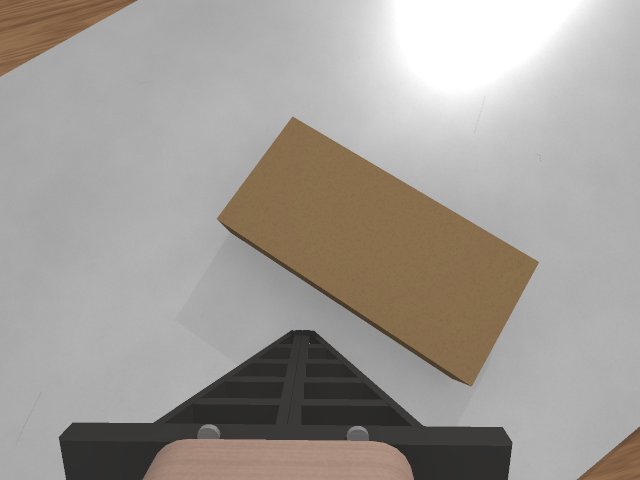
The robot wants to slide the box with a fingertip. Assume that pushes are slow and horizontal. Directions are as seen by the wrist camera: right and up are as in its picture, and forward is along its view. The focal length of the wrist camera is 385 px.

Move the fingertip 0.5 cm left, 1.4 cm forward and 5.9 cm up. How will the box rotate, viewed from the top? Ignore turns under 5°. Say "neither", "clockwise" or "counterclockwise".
clockwise
